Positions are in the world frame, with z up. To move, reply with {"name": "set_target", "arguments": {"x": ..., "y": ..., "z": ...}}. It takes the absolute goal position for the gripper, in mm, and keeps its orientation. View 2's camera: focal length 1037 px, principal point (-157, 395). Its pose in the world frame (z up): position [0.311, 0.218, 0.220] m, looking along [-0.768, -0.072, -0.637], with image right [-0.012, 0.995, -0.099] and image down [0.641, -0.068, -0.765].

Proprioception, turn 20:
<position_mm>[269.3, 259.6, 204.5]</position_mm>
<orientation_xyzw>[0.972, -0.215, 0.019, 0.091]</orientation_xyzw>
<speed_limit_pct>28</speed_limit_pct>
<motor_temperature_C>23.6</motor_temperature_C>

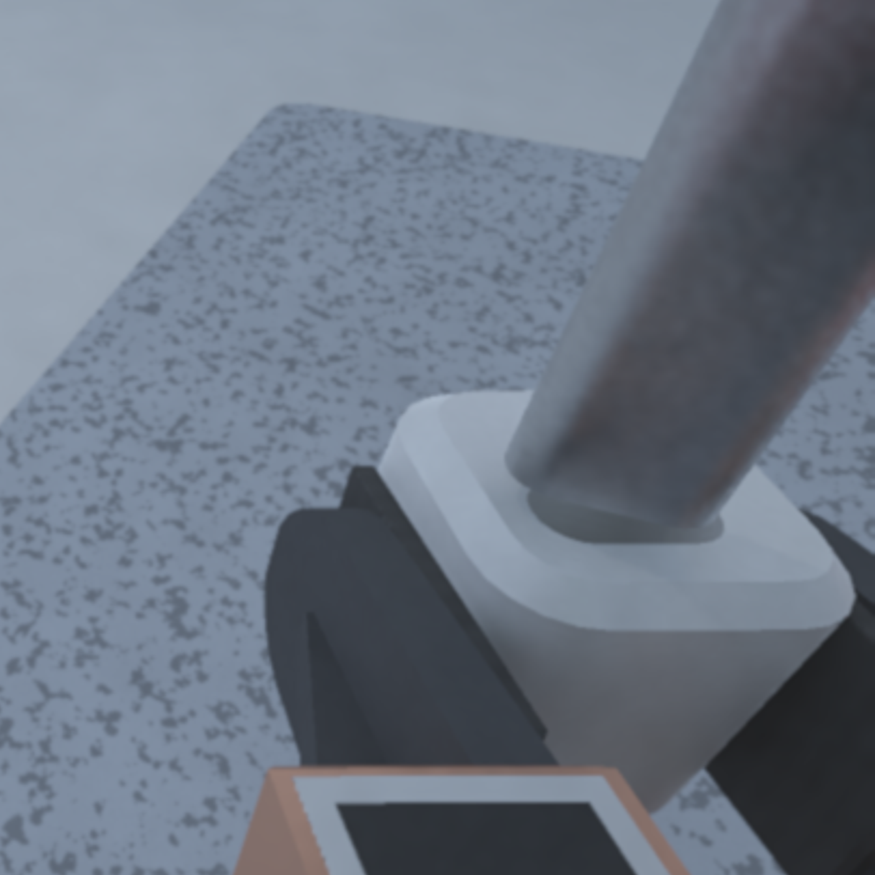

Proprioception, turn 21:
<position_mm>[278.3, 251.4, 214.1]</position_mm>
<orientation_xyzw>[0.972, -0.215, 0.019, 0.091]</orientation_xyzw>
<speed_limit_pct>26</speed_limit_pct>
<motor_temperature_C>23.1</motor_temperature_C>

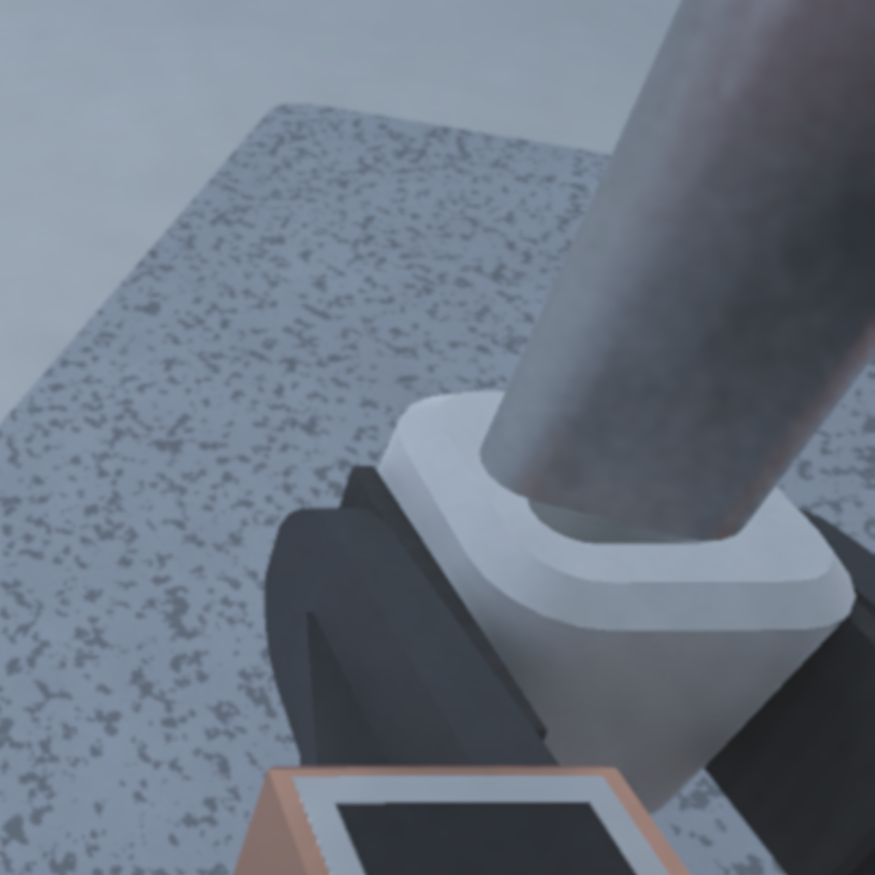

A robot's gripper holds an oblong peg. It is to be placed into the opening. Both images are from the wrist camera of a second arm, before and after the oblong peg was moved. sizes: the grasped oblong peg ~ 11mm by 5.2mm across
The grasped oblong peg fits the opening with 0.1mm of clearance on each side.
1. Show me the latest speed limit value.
26%
